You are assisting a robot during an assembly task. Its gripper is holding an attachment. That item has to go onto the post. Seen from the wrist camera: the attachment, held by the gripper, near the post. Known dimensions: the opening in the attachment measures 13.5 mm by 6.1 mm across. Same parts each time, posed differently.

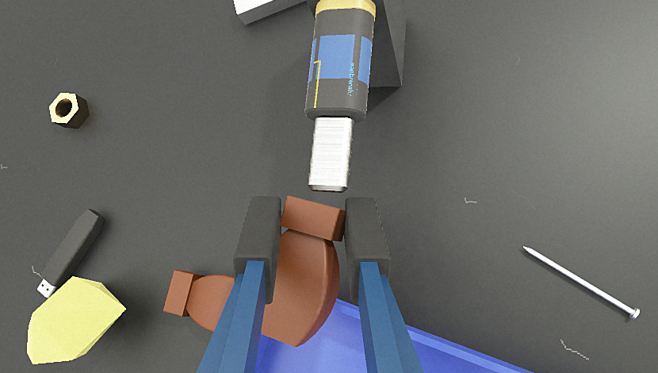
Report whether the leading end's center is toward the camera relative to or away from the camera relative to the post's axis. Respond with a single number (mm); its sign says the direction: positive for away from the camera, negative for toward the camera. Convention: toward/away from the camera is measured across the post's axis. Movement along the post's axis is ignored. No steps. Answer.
+4.4
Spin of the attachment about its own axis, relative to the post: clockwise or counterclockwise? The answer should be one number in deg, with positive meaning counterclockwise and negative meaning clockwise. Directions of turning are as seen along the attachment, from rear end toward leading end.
+5
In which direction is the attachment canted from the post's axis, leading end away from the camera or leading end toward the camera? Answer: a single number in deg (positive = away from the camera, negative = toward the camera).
-9
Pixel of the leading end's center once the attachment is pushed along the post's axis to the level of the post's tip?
[319, 193]

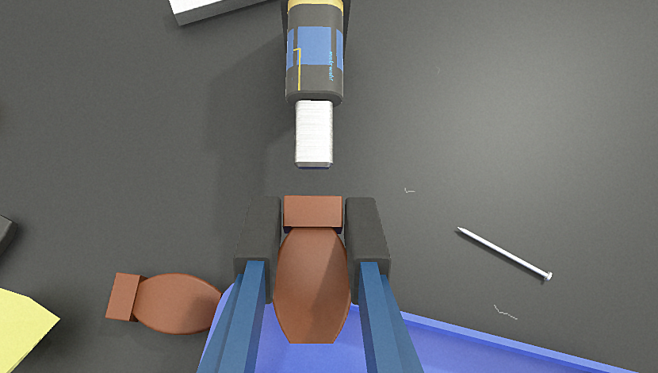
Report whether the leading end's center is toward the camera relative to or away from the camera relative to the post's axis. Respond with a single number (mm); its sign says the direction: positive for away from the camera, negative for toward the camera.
0.0
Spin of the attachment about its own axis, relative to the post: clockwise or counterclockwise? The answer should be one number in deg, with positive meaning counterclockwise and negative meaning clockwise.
0
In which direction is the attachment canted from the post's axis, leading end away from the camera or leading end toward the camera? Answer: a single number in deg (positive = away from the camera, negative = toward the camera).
0
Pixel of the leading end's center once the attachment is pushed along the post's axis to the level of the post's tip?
[313, 168]

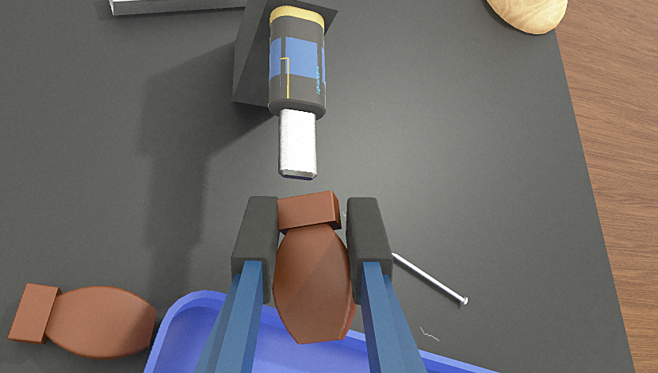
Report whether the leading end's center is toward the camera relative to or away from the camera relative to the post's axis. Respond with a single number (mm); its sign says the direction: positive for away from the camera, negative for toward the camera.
+1.9
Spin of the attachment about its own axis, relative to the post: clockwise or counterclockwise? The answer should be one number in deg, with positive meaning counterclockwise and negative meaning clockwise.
+33
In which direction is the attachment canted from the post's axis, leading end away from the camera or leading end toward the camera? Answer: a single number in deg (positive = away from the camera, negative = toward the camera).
-1
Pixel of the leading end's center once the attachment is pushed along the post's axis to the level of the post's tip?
[307, 179]

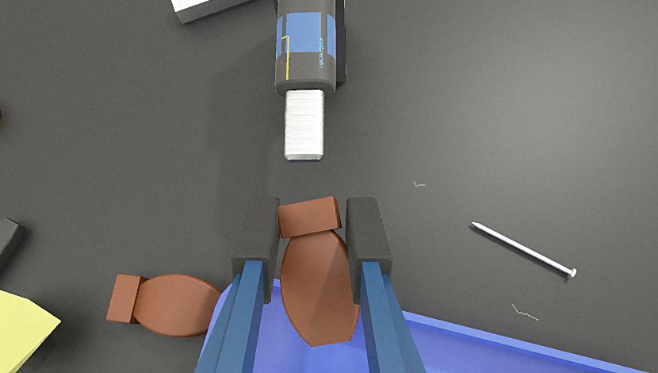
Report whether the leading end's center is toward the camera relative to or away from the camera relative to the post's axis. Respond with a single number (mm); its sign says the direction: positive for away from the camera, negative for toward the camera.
+7.6
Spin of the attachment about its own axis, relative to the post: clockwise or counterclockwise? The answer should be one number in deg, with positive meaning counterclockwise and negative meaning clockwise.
+6
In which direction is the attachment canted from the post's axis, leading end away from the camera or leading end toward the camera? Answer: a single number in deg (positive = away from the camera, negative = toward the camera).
-11
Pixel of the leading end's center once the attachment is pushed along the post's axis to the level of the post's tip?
[307, 169]

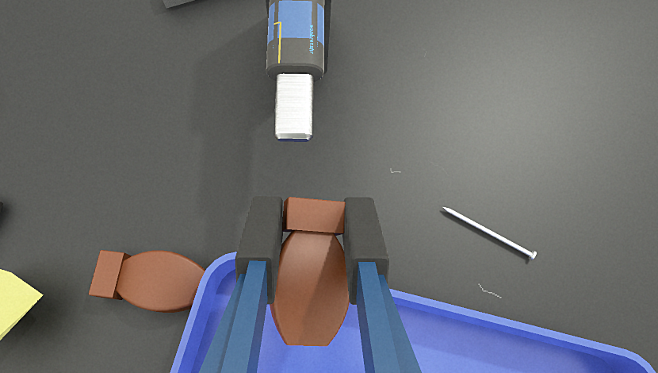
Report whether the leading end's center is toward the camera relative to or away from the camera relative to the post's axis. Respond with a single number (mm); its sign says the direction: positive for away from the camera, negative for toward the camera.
+1.7
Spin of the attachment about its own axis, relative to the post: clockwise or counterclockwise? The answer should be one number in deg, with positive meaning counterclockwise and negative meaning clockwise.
-11
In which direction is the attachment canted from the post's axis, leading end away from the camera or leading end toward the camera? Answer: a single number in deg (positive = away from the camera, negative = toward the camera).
-8
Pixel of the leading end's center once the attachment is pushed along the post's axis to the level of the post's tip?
[315, 142]

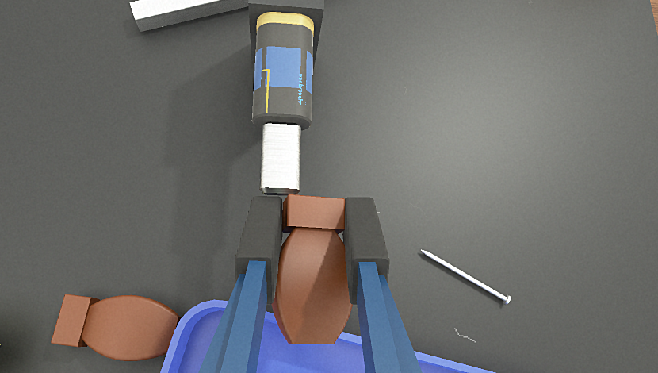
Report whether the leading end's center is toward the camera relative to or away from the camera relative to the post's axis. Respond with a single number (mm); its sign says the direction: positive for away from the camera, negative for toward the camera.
+1.0
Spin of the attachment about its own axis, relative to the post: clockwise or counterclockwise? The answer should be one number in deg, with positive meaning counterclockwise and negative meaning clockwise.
-8
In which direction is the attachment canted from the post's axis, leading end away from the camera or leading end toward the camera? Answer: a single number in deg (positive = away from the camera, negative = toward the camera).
-2
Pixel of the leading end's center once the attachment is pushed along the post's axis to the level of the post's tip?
[313, 195]

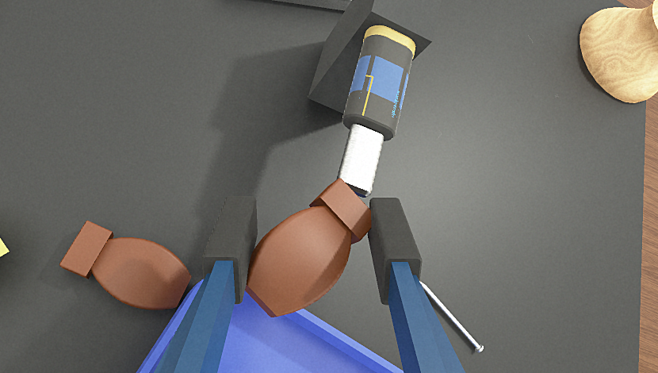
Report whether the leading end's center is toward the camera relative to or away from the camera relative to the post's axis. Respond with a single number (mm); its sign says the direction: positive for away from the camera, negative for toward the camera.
-3.6
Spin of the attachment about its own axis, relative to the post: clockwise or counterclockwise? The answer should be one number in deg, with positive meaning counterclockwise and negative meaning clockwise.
0
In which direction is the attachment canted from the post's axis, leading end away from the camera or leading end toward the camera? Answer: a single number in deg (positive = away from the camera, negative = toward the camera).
+11
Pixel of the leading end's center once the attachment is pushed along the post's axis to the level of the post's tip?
[356, 189]

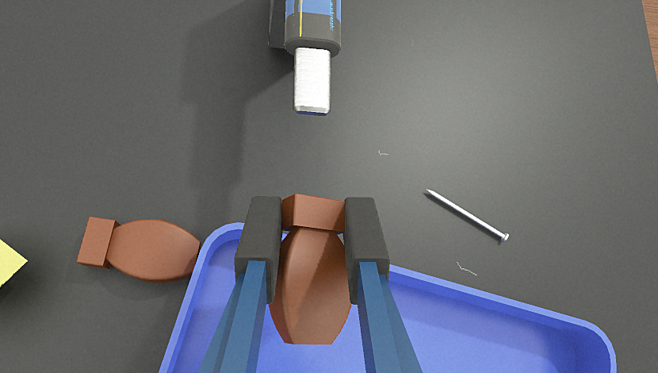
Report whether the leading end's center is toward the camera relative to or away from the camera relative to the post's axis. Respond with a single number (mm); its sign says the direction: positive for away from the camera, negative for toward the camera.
+1.0
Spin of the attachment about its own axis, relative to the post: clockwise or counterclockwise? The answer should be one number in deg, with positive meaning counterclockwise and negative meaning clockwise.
-18
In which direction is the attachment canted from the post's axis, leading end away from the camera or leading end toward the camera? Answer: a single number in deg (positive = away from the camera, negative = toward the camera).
-1
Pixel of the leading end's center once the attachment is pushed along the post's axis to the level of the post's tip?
[315, 114]
